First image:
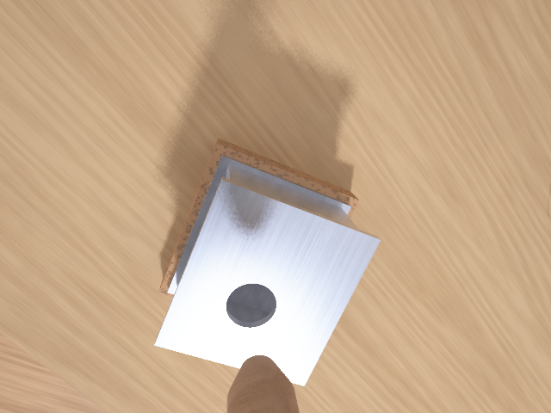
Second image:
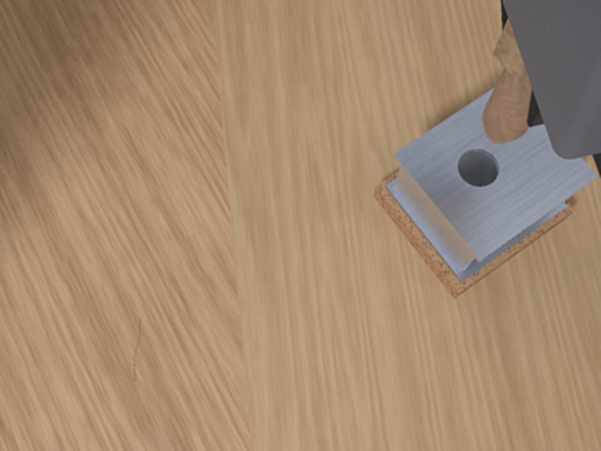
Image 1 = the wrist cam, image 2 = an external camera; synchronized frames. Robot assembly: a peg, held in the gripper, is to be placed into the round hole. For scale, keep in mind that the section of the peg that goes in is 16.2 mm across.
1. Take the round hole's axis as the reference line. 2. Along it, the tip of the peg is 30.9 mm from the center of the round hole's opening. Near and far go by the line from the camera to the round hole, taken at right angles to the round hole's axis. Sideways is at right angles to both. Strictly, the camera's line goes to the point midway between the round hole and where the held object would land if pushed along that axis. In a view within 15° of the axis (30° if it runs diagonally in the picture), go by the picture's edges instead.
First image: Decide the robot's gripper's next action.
It's lined up and straight, so guide it straight in.
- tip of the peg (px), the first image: [258, 370]
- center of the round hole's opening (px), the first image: [251, 305]
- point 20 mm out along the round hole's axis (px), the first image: [255, 344]
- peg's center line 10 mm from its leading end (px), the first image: [261, 399]
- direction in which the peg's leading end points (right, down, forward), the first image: [-0.13, -0.31, 0.94]
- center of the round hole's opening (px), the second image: [478, 167]
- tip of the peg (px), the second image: [498, 132]
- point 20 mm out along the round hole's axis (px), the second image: [490, 145]
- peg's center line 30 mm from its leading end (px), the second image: [522, 89]
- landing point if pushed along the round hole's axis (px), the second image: [478, 167]
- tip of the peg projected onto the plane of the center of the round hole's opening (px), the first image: [251, 305]
